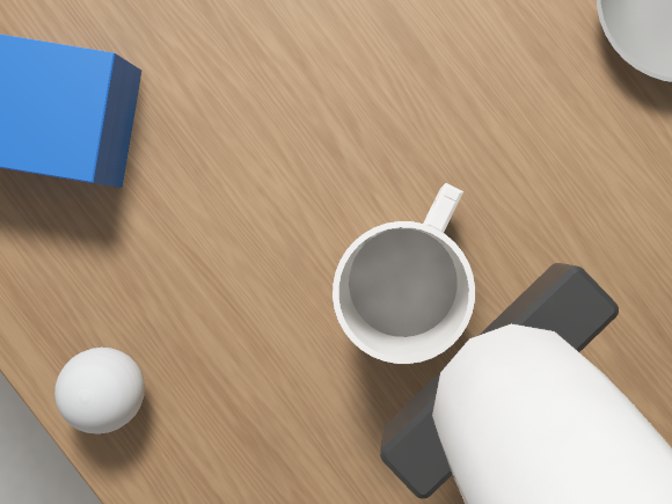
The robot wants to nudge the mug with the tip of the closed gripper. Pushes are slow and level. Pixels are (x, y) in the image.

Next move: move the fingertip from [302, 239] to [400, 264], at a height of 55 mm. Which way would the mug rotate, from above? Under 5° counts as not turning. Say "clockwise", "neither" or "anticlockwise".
clockwise

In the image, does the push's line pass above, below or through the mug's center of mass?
Above it

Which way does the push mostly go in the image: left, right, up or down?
right
